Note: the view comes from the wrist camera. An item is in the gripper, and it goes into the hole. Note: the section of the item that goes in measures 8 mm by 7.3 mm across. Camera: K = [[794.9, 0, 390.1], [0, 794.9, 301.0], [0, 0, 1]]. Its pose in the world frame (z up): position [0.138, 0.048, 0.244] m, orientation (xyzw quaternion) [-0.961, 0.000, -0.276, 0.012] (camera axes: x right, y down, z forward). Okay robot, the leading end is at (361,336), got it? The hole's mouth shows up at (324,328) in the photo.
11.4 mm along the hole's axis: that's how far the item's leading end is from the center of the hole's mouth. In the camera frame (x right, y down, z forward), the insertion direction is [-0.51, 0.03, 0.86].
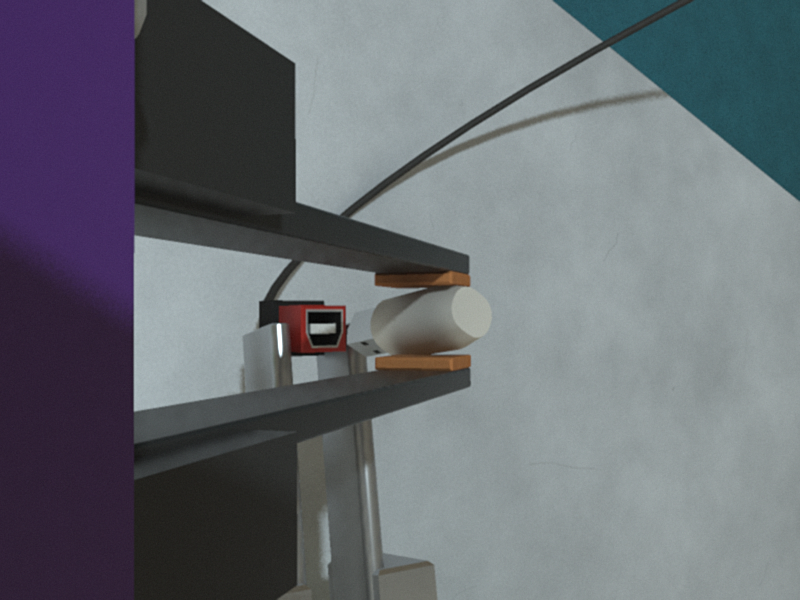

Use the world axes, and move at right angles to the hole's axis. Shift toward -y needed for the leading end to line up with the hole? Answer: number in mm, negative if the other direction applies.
-2
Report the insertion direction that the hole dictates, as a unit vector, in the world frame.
[0.02, 0.00, -1.00]
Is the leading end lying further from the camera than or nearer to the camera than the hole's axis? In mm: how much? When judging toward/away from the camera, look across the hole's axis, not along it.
3 mm further
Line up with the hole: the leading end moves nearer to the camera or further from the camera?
Nearer
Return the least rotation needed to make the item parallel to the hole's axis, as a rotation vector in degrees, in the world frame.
[8, -6, 0]
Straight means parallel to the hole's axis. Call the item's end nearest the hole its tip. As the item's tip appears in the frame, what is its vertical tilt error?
Tip tilted down
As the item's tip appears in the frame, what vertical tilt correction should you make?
Tip tilted up
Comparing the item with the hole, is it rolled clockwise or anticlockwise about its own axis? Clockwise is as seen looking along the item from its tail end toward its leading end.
Clockwise
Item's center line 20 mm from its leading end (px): (418,323)
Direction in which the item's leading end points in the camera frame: [-0.60, 0.16, 0.79]
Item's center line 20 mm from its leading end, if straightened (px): (410,337)
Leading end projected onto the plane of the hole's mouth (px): (337,335)
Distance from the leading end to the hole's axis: 4 mm
